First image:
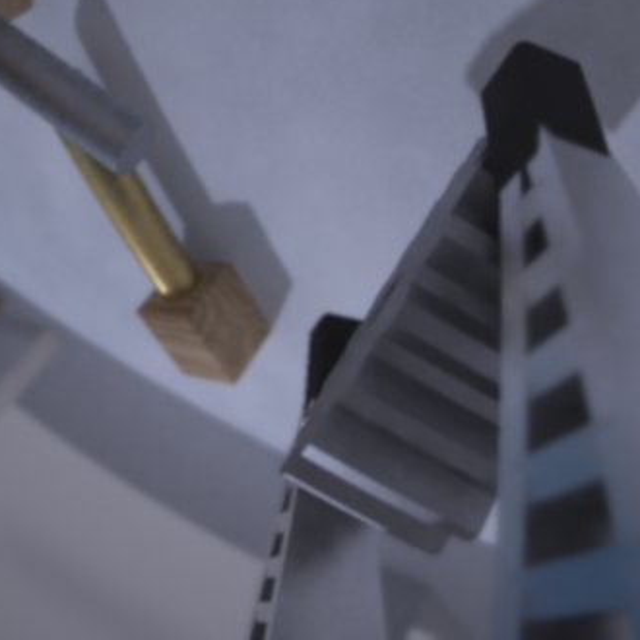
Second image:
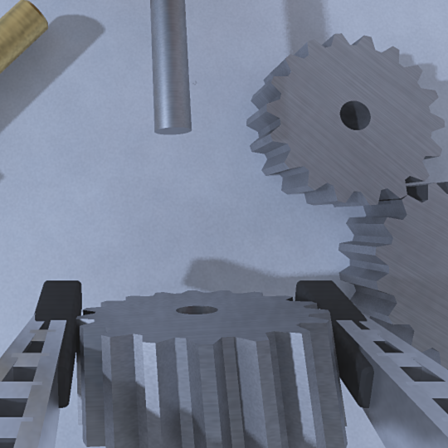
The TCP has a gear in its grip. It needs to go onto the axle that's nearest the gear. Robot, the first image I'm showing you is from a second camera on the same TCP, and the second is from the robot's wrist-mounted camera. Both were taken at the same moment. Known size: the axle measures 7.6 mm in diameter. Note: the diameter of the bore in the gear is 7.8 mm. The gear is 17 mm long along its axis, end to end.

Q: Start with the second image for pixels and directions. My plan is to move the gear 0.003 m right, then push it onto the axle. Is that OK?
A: Not yet. That move goes the wrong way. Swing the gear's rear end 2° left, pivoting on its leading end. Move the gear 0.003 m left. Then guide it straight on.
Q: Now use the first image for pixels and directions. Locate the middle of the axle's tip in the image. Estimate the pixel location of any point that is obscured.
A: [136, 149]
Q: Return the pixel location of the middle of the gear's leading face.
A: [385, 298]
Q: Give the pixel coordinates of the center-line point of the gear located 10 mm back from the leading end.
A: [461, 343]
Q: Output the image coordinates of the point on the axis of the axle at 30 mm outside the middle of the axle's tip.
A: [345, 288]
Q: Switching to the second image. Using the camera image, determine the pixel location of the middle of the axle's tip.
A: [173, 131]
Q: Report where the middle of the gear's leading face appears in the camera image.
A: [196, 309]
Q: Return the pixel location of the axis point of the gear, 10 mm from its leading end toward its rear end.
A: [201, 368]
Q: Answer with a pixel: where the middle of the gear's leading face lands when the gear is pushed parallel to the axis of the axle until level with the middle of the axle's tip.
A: [187, 130]
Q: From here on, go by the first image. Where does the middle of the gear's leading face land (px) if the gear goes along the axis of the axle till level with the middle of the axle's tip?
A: [136, 134]
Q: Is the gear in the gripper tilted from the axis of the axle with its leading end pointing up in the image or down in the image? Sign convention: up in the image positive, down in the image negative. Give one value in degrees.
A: -1
